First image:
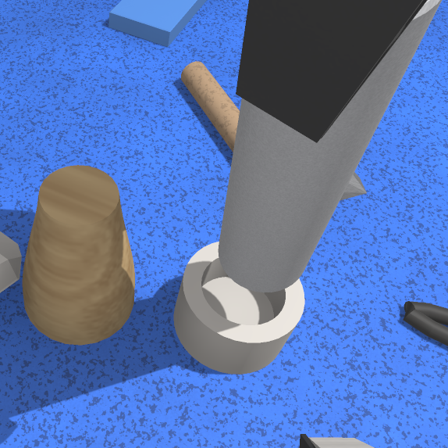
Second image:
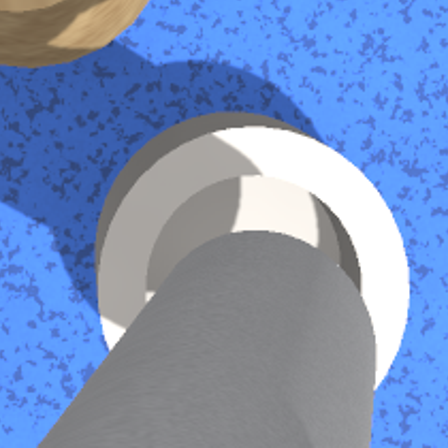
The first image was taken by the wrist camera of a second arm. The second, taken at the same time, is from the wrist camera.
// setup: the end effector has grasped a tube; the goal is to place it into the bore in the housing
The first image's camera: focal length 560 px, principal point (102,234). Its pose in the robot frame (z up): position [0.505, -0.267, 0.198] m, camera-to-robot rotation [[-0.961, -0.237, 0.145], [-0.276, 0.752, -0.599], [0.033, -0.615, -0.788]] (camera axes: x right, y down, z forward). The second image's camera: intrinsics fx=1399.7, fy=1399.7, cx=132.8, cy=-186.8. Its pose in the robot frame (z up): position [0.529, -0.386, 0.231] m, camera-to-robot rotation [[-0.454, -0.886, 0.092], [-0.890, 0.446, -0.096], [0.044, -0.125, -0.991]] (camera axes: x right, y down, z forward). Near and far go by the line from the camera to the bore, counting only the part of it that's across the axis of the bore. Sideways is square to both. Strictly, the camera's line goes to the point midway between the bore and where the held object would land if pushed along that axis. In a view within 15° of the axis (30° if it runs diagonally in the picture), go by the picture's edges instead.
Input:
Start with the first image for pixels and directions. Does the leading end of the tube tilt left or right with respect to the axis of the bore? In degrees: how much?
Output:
Right, 3°

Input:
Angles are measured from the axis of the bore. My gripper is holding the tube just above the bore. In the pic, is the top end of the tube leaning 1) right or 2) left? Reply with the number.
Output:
2

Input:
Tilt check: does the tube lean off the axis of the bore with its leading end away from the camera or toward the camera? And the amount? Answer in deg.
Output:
Away, 13°

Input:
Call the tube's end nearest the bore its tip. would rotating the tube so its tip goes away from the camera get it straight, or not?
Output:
no

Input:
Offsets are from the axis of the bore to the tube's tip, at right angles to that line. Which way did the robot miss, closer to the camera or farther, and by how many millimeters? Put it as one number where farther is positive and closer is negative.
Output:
-3.1 mm

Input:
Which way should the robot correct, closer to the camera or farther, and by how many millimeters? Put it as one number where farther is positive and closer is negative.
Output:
+3.1 mm

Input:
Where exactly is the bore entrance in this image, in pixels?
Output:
(243,287)

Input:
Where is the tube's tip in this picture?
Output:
(262,252)

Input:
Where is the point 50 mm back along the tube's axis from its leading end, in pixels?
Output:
(290,165)

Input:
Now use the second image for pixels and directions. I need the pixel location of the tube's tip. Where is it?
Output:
(260,347)

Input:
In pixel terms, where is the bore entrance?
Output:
(254,286)

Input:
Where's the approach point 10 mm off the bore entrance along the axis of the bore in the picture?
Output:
(263,302)

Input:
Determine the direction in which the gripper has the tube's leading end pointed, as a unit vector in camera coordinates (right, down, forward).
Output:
[0.19, 0.10, 0.98]

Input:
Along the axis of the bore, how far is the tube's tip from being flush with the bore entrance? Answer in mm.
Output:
26.7 mm

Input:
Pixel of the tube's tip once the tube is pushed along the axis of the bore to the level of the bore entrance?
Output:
(235,300)

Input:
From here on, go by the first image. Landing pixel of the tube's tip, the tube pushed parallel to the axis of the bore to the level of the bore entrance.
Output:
(243,295)
